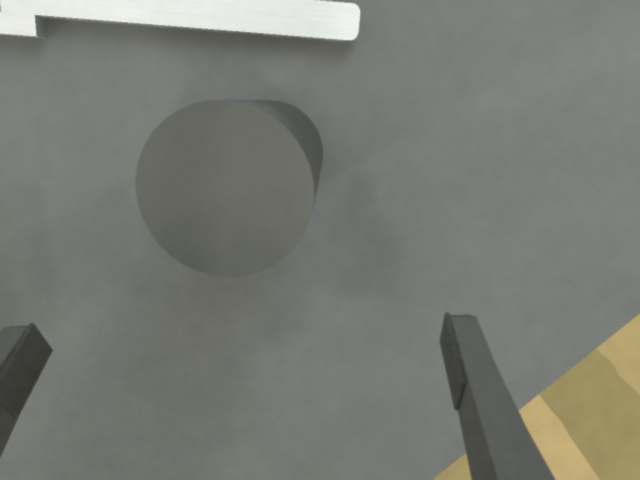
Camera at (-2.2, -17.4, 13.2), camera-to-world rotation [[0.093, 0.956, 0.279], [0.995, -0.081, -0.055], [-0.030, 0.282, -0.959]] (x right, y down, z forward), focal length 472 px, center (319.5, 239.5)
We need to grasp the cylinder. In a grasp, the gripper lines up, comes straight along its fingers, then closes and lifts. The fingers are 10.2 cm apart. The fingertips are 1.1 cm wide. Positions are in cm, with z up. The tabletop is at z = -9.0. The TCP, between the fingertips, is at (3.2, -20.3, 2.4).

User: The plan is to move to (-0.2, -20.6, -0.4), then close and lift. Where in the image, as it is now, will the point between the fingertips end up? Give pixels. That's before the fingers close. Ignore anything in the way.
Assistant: (229, 180)

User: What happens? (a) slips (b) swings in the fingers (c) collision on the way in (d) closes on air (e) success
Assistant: e

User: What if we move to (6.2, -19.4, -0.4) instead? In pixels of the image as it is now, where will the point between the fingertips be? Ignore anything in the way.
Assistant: (294, 372)

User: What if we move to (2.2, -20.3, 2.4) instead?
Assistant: (233, 293)

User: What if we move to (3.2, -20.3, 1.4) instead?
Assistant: (243, 316)

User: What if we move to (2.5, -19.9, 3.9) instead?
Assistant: (237, 333)

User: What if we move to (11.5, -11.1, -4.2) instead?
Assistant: (507, 418)

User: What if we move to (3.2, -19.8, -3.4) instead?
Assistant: (281, 256)

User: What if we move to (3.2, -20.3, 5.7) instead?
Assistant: (205, 414)

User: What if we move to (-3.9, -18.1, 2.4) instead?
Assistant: (294, 16)
